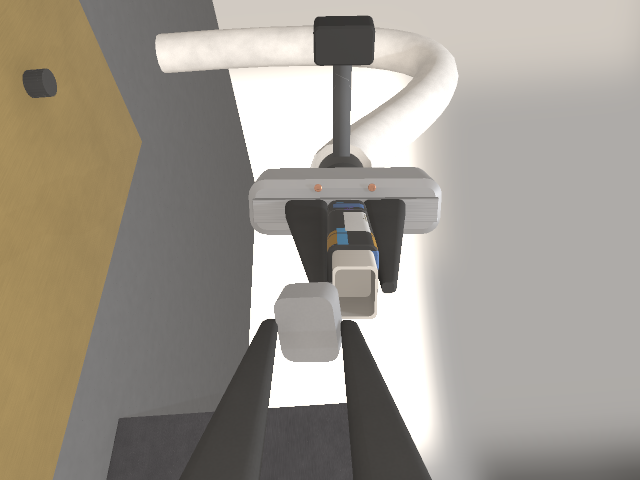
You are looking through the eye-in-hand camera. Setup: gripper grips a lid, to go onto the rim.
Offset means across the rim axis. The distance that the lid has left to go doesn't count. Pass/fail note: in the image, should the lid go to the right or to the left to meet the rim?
To the right
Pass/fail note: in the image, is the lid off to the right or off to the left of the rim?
Off to the left
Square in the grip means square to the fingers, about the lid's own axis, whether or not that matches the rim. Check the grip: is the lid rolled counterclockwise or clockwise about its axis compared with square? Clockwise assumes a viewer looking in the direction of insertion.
counterclockwise
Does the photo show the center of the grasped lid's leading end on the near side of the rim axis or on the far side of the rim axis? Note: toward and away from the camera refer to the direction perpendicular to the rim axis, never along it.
far side
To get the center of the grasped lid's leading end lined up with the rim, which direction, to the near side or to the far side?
near side
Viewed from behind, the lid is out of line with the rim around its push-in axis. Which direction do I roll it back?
Clockwise
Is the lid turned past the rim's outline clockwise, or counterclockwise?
counterclockwise
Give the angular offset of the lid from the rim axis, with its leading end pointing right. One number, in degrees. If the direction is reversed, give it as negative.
+10
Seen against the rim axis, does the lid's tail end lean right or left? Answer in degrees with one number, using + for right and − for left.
-10
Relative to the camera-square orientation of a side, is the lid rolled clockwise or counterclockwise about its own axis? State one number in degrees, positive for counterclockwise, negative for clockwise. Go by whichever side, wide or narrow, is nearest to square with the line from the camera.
+28
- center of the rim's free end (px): [355, 293]
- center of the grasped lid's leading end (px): [313, 313]
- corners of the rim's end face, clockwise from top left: [332, 266], [378, 266], [377, 319], [332, 319]
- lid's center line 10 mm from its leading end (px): [307, 327]
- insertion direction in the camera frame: [0.02, -0.30, 0.95]
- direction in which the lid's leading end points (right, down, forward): [0.19, -0.36, 0.91]
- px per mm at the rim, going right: 2.6
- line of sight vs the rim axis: 24 degrees
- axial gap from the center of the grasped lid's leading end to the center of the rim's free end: 5 mm
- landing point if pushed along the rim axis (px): [313, 307]
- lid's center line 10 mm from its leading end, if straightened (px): [312, 325]
